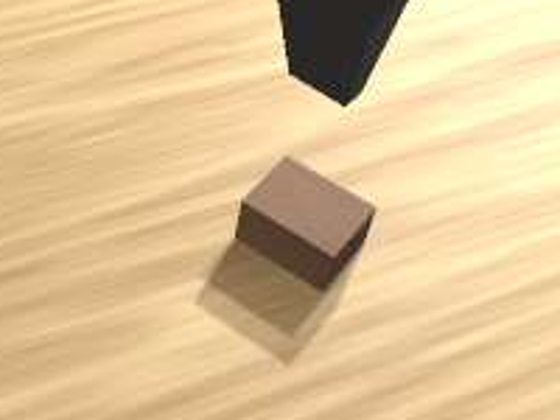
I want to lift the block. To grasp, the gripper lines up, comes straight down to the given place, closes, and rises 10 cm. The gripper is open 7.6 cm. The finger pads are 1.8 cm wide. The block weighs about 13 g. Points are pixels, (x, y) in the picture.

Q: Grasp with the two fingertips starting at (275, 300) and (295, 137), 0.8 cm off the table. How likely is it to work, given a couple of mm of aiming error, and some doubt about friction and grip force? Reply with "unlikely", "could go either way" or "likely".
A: likely
